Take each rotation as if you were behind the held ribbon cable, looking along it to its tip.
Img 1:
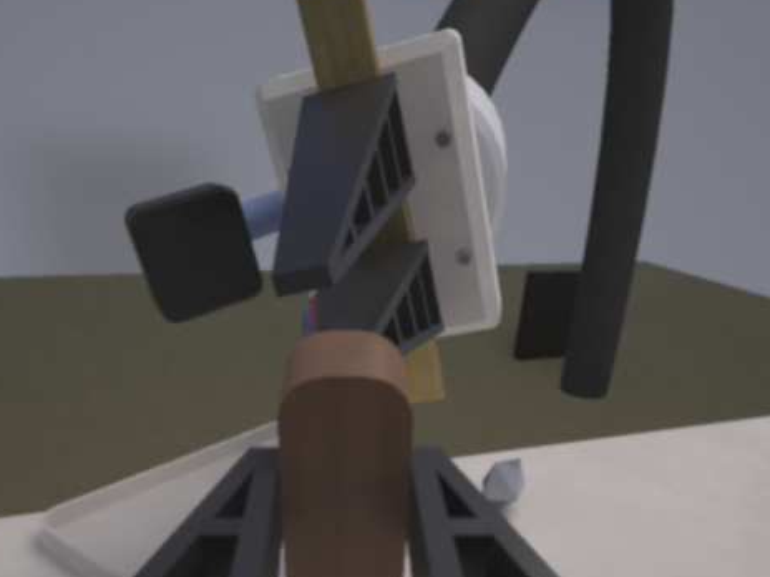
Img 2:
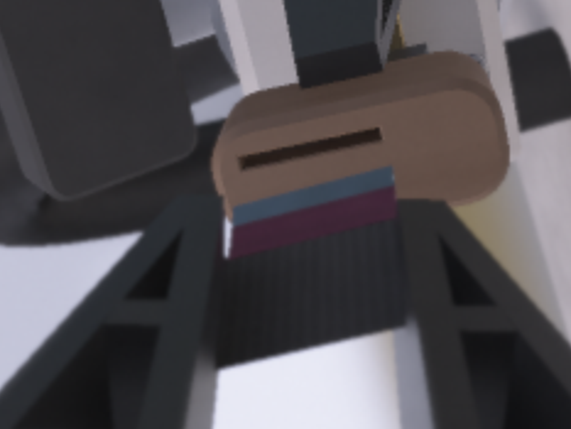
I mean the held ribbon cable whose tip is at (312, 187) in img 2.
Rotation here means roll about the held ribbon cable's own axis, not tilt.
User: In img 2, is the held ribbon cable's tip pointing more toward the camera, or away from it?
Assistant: Away
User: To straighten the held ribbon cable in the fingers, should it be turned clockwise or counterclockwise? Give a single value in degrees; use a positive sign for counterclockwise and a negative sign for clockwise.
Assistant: -18
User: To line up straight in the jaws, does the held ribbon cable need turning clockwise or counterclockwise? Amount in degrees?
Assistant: 18° clockwise
